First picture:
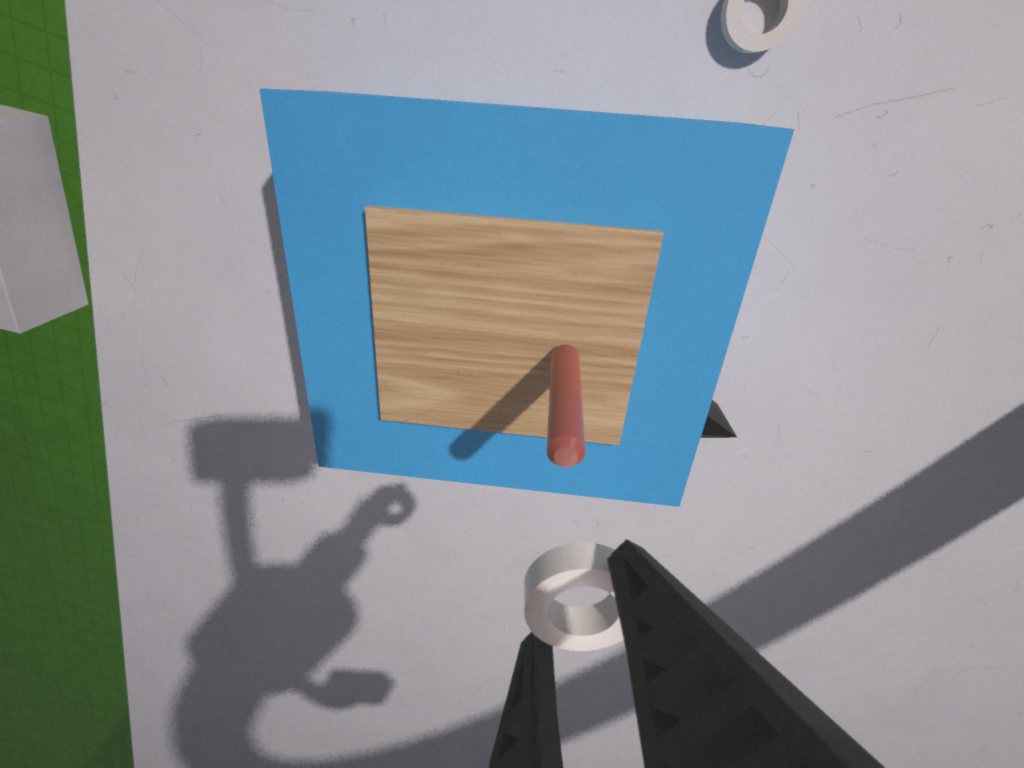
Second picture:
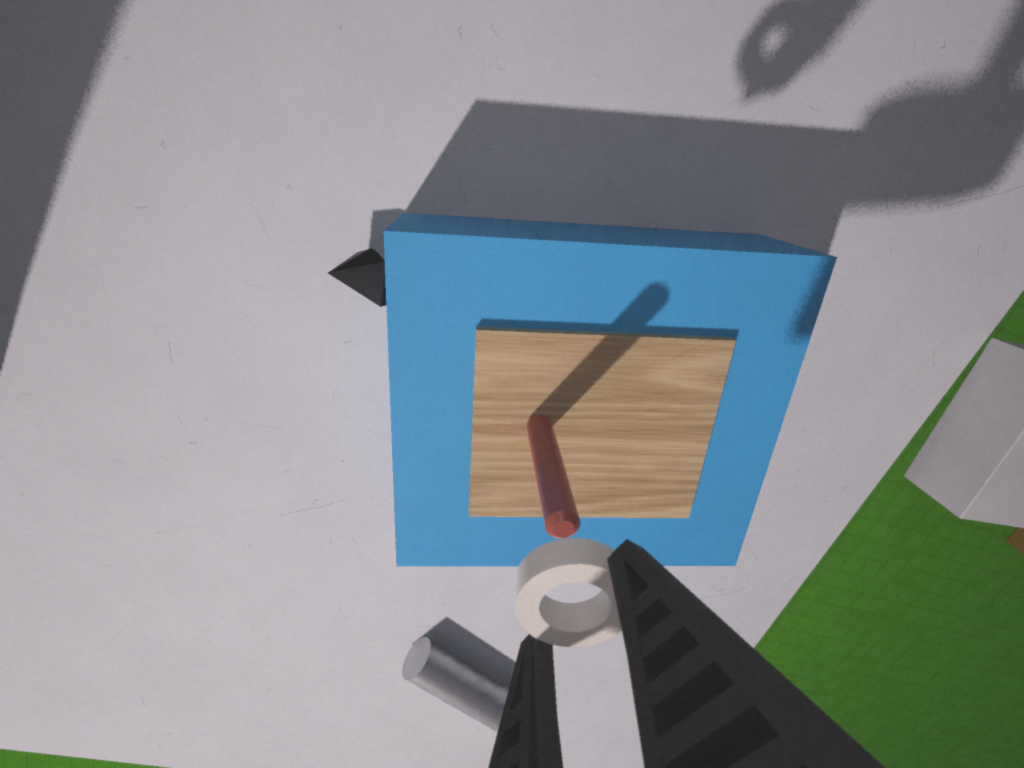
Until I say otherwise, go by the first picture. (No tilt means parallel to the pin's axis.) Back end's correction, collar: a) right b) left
b

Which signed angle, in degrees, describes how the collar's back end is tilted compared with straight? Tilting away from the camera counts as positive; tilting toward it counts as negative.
-2°

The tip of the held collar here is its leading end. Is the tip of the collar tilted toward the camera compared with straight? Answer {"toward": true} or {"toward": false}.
{"toward": false}

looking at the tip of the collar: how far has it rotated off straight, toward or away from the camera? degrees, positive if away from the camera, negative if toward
+2°

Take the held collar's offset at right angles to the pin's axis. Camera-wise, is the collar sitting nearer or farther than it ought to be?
farther

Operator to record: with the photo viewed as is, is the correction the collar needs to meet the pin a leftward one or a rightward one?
Leftward

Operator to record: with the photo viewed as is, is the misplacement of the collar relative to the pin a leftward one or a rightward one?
Rightward

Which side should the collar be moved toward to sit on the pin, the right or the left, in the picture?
left
